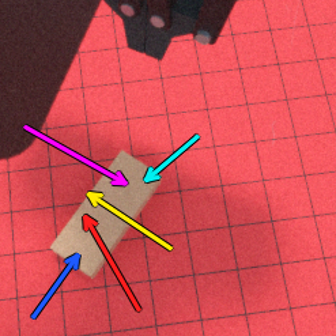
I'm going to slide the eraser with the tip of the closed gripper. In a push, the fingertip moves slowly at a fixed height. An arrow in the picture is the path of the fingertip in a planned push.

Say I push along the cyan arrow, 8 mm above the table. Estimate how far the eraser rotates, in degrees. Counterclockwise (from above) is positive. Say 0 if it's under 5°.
0
